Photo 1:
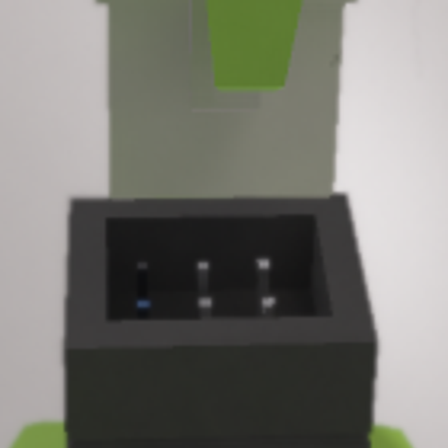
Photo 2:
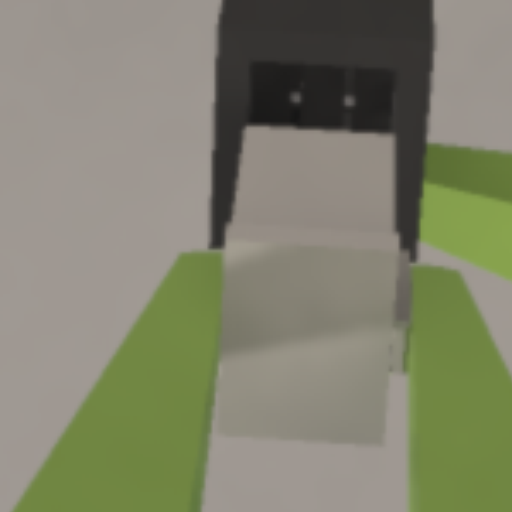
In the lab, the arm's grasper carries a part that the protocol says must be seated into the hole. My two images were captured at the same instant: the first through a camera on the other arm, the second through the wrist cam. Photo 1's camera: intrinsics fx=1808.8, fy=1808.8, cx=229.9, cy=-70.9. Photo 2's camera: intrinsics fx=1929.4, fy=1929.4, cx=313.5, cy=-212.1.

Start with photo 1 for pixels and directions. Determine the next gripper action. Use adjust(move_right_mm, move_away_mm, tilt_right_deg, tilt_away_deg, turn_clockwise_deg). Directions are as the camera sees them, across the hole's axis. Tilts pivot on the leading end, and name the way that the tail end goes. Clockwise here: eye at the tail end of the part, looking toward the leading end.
adjust(0.0, 0.0, 0, 0, 0)

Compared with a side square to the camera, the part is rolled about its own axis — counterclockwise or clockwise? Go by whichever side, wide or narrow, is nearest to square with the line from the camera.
counterclockwise
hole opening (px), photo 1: [215, 265]
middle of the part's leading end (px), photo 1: [217, 153]
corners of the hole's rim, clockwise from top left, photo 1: [106, 218], [315, 214], [333, 316], [105, 321]
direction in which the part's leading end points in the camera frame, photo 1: [-0.02, 0.90, 0.43]
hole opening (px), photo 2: [319, 147]
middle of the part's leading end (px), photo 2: [314, 211]
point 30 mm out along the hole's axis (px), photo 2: [302, 392]
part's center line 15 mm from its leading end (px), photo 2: [306, 335]
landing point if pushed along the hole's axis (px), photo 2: [319, 147]
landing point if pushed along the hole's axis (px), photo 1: [215, 265]
